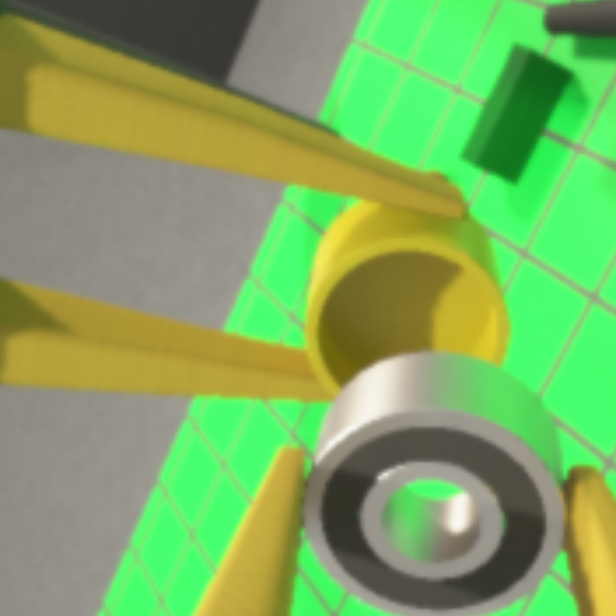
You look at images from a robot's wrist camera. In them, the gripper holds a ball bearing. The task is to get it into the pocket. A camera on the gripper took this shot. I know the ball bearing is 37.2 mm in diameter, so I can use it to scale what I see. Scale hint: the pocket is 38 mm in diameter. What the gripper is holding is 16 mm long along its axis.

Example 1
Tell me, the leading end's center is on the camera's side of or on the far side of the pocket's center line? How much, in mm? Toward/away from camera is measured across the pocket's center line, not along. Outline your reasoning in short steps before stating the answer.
Leading end at [438, 460], pocket at [406, 335]
Gap along the axis ≈ 69.3 mm
Pushed straight in, it lands at [427, 284]
Its miss has a component of 49.4 px towards the camera
Scale that way ≈ 4.42 px/mm
Offset = 49.4 / 4.42 = 11.2 mm
=> 11.2 mm to the camera's side
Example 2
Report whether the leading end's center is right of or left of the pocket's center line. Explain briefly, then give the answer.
Leading end at [438, 460], pocket at [406, 335]
Gap along the axis ≈ 69.3 mm
Pushed straight in, it lands at [427, 284]
Its miss has a component of 23.0 px right
Scale that way ≈ 4.83 px/mm
Offset = 23.0 / 4.83 = 4.8 mm
=> Right
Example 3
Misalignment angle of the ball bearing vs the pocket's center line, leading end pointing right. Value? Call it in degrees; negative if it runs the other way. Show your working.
Leading end at [438, 460]
10 mm back along its center line: [434, 497]
If it were straight, that would be at [441, 496]
The difference has a component of 6.6 px left
At about 6.93 px/mm, that's 6.6 / 6.93 = 1.0 mm
Its rear end leans asin(1.0 / 10) = 6° that way, so its leading end points right
=> 6
